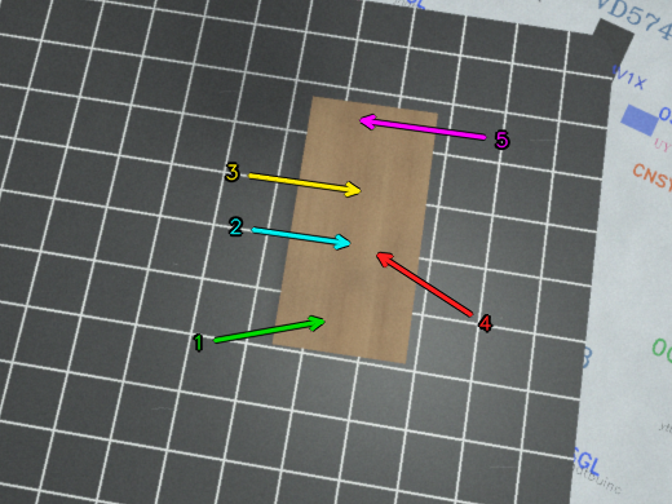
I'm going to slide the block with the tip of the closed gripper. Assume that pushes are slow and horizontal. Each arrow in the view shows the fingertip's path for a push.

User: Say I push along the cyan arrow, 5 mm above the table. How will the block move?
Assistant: It slides along with almost no turn.
